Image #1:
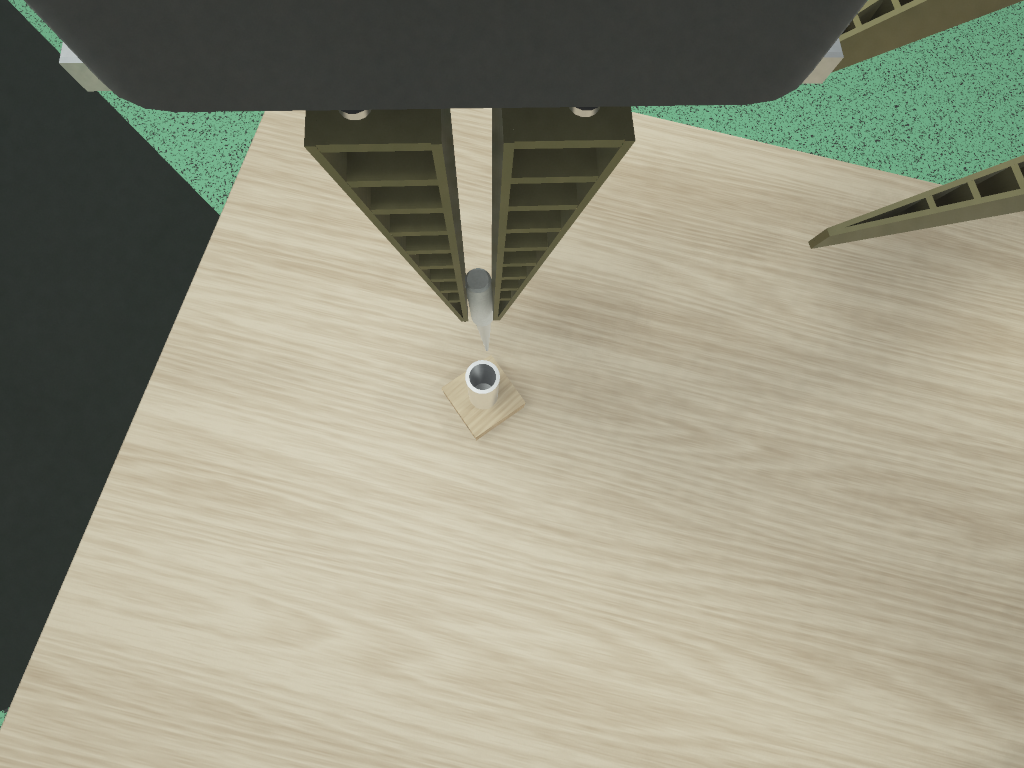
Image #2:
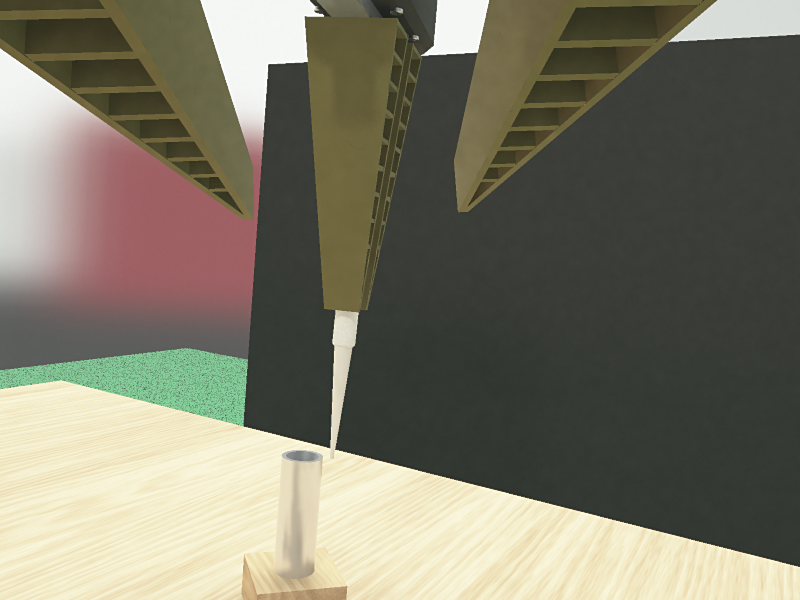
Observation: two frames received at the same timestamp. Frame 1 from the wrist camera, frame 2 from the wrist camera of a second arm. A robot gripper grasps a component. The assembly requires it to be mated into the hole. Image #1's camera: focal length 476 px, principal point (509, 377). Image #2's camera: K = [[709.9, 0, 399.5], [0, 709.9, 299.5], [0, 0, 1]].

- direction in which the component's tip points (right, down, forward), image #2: [-0.11, 0.99, 0.05]
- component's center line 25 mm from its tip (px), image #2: (337, 400)
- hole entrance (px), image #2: (302, 455)
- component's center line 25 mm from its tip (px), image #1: (485, 334)
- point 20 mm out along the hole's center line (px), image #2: (305, 410)
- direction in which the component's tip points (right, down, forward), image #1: [-0.01, 0.24, 0.97]
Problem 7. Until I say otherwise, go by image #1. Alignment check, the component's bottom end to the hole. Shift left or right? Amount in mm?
2 mm left
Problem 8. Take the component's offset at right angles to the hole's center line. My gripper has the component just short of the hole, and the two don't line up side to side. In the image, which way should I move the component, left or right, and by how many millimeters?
Left, 2 mm
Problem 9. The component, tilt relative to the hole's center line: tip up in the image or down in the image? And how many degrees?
1° down
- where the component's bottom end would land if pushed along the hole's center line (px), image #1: (487, 350)
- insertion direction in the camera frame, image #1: [-0.04, 0.23, 0.97]
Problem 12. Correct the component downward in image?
Yes
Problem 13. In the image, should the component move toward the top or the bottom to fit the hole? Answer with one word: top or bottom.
bottom
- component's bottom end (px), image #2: (331, 458)
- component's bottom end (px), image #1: (487, 349)
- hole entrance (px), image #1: (482, 376)
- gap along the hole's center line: 2 mm
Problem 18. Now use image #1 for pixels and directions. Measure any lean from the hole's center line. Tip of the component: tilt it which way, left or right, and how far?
2° to the left
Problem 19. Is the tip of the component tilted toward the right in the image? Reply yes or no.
yes
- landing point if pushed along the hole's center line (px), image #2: (331, 462)
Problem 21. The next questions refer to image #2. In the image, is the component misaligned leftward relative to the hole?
No
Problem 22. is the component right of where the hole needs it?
yes
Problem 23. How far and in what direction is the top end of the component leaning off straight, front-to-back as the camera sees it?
2° away from the camera
